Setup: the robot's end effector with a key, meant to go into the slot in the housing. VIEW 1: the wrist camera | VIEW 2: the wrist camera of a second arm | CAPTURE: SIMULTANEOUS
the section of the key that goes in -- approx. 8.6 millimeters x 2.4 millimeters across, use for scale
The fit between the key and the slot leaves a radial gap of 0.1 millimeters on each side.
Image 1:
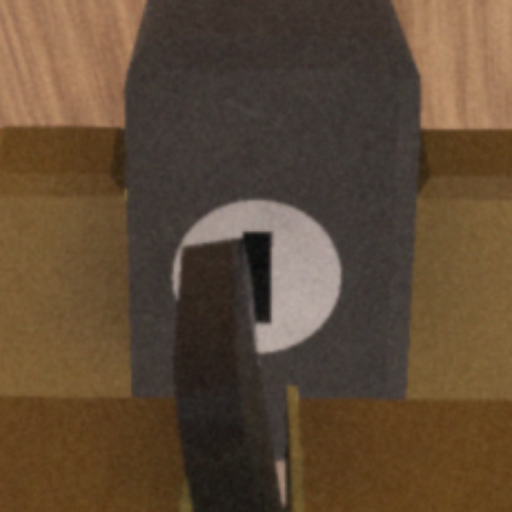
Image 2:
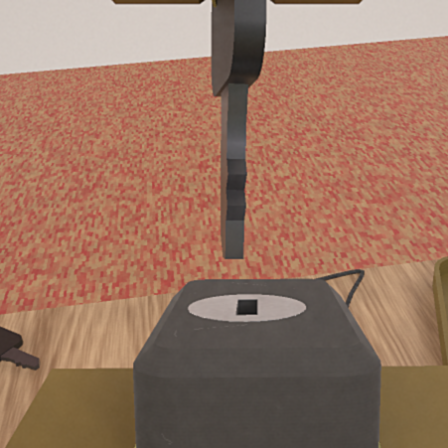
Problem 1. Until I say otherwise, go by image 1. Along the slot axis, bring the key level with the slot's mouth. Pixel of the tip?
x=236, y=247

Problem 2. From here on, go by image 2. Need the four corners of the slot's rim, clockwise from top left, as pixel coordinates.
x=237, y=299, x=257, y=299, x=257, y=315, x=235, y=315

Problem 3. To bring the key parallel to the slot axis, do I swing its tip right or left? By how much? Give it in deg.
right, 1 degree

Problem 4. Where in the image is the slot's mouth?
x=247, y=307

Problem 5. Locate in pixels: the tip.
x=233, y=258

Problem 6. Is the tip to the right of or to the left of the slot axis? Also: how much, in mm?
left, 2 mm

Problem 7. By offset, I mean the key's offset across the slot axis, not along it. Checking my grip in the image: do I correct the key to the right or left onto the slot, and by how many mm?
Right, 2 mm

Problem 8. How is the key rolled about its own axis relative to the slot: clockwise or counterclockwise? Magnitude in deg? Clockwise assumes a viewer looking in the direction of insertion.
counterclockwise, 9 degrees

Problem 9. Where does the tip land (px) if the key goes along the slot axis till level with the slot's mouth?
x=233, y=302

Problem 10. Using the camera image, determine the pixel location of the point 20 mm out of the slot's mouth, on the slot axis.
x=245, y=143

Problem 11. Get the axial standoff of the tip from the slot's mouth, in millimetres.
6 mm

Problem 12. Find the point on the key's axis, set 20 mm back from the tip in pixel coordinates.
x=234, y=97

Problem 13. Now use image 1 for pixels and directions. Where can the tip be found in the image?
x=235, y=274

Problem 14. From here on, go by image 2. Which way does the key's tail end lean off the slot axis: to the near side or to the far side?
far side

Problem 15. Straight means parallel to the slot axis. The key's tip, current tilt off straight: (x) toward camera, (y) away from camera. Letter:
x

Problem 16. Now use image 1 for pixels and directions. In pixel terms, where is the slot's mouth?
x=256, y=277

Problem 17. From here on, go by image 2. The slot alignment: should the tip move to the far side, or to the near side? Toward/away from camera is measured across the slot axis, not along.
near side

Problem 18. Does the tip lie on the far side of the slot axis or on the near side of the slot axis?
far side

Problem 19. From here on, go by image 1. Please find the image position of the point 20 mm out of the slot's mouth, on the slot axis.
x=258, y=391

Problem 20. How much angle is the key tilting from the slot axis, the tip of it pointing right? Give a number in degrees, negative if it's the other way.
-1
